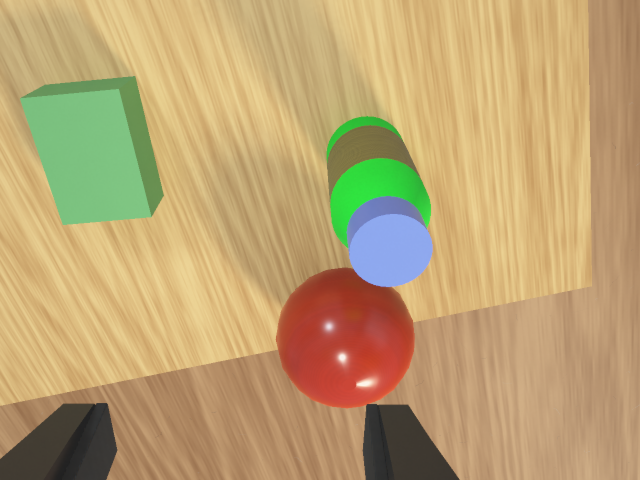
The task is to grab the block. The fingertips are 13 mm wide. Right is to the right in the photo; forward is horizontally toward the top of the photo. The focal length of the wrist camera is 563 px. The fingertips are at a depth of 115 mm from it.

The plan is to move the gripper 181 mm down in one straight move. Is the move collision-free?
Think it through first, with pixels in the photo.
Path of the gripper's tip: (239, 426) to (280, 143)
Height above the table: 177 mm to -3 mm
After 81 mm, a finger hits the bottle at (349, 252).
Answer: No.

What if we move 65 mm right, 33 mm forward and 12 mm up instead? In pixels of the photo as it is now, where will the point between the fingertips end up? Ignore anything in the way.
(629, 331)

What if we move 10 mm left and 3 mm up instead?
(186, 437)

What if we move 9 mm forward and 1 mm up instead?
(235, 397)

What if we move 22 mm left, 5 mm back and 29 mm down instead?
(166, 353)
